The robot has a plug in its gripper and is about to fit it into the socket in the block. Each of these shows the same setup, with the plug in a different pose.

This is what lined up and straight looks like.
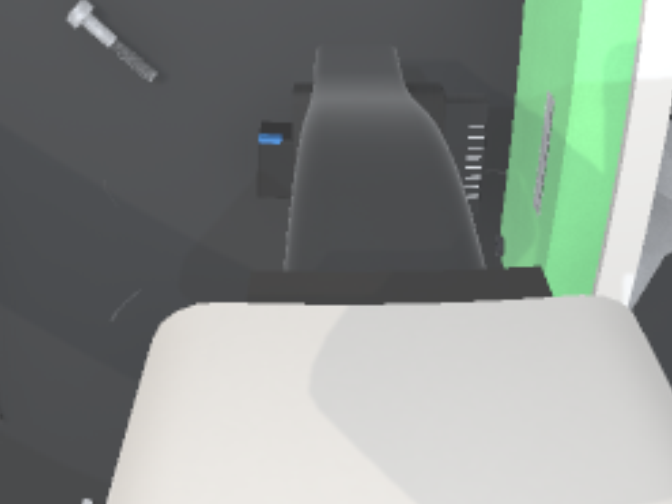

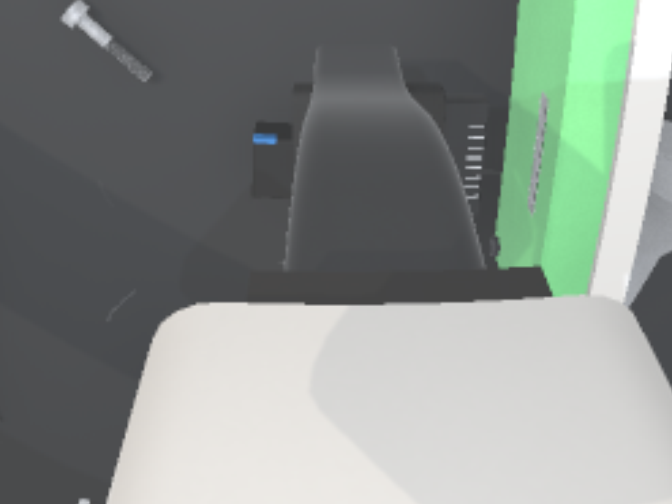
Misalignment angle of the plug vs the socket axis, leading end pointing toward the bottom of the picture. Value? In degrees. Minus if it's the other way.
0

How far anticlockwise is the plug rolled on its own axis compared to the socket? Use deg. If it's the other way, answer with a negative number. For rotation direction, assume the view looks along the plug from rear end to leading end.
0

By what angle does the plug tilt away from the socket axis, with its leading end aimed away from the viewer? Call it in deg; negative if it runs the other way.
0

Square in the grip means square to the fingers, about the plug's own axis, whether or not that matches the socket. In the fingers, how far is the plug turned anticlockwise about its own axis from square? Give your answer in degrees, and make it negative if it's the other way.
0

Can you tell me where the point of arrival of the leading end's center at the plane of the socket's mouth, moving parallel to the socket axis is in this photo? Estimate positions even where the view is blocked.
(537, 155)

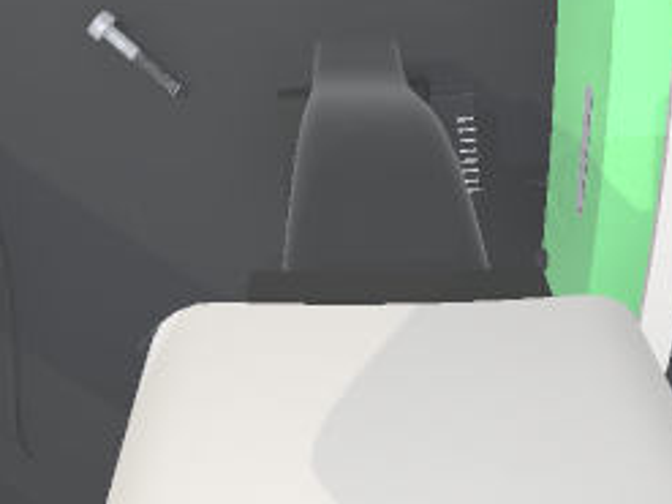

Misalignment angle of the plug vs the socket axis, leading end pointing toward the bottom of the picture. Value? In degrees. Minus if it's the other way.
-3

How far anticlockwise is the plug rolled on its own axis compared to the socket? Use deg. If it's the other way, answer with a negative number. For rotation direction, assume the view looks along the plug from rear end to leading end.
-4

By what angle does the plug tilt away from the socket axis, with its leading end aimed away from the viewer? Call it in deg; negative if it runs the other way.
-9

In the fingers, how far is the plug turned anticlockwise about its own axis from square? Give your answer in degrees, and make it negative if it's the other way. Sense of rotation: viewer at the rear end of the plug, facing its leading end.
-1

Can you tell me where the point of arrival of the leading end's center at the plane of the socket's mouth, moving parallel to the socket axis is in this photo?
(578, 144)

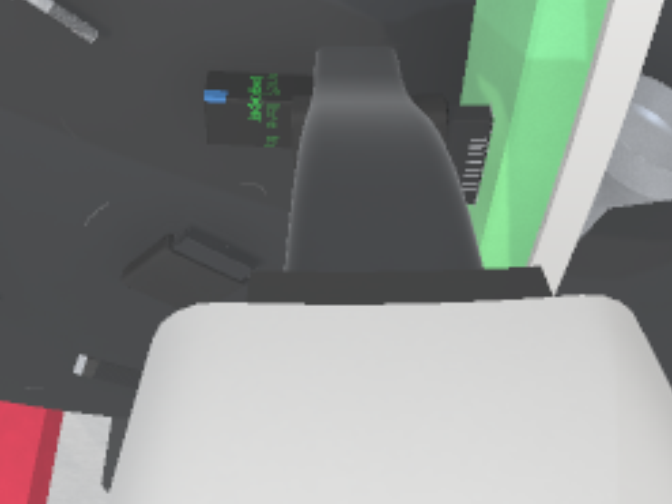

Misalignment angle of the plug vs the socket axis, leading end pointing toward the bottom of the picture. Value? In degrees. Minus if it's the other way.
0

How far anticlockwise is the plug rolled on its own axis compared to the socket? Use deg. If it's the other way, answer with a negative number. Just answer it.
0

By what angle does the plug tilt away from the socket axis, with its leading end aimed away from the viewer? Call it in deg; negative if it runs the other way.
0

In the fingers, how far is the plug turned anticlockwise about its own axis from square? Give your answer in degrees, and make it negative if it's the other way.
-20

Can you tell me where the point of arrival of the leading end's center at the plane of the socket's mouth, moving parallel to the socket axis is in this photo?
(482, 157)

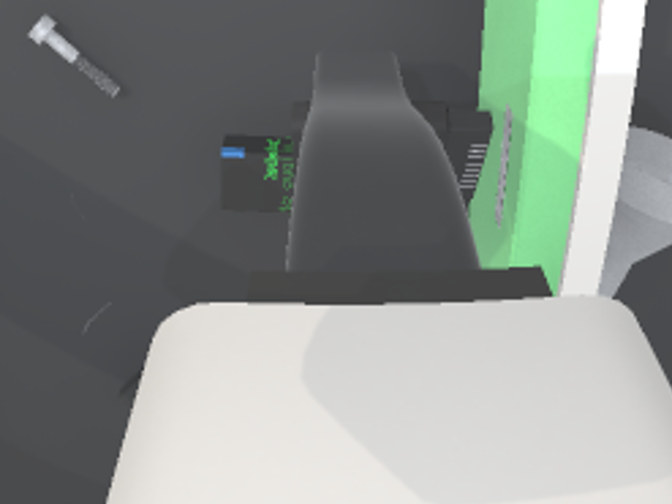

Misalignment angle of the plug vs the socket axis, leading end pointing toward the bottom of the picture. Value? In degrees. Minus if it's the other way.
+1

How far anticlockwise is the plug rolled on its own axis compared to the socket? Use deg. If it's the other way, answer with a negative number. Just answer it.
-28

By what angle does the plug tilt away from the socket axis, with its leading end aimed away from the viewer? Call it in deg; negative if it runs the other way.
-1

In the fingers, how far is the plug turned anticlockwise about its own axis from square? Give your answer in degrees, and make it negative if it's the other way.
-28

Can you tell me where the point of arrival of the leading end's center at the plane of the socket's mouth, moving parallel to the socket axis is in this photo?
(504, 156)

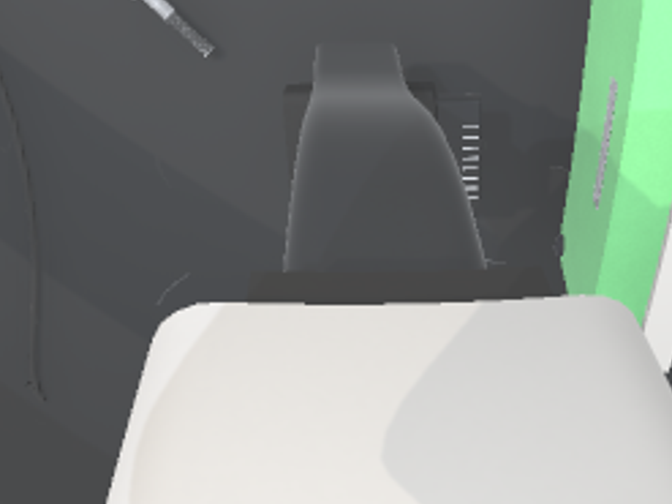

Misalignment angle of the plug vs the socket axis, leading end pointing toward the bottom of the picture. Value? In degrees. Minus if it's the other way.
-3

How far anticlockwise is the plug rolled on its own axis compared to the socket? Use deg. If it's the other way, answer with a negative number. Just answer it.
-1

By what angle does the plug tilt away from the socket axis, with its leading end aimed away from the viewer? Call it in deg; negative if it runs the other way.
-2

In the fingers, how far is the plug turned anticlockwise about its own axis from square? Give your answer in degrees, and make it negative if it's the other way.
0

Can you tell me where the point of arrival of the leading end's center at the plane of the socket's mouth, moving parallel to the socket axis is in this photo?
(597, 160)

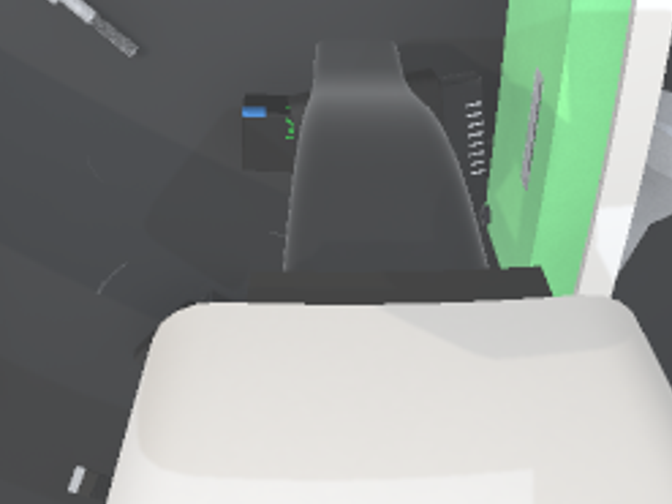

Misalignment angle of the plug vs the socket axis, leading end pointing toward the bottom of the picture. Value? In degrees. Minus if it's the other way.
-10

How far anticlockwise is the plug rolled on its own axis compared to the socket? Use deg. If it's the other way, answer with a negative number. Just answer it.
+4

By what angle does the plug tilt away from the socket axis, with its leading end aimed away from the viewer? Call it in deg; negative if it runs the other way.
+3

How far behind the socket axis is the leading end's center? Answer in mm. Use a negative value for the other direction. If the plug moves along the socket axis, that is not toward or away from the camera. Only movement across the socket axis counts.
+3

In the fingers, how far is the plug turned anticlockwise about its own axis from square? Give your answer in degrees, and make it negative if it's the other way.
0

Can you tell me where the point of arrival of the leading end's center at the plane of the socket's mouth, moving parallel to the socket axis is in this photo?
(527, 130)

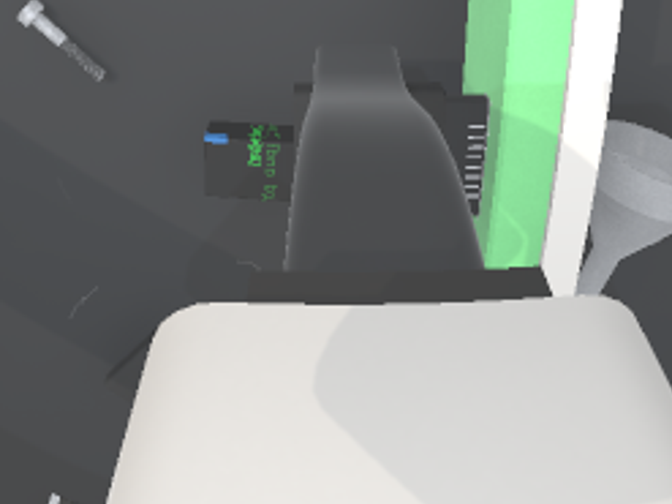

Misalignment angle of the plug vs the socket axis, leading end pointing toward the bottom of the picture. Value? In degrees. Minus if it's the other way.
0

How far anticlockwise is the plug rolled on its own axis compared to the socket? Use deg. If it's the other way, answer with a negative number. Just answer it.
+1

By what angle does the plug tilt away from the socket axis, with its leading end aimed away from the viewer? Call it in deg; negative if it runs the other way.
0

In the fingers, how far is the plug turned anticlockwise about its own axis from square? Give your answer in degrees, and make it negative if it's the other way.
+1

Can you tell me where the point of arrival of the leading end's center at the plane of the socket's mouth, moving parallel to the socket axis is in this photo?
(482, 156)
